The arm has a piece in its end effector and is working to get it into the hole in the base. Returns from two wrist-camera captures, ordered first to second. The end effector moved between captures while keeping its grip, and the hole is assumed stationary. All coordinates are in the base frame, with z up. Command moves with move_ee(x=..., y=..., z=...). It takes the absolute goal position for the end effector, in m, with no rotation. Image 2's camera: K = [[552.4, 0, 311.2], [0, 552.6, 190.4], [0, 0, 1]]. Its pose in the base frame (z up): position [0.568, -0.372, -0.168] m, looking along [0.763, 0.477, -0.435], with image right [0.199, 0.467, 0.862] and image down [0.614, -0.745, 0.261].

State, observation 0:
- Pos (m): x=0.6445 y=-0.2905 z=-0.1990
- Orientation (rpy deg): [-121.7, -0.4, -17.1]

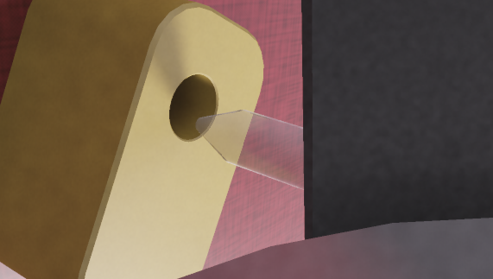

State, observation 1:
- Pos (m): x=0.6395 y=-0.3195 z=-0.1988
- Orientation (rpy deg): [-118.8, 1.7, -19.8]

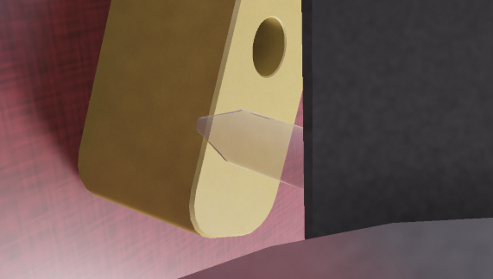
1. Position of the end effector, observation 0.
x=0.6445 y=-0.2905 z=-0.1990
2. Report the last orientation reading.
[-118.8, 1.7, -19.8]
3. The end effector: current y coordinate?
-0.3195
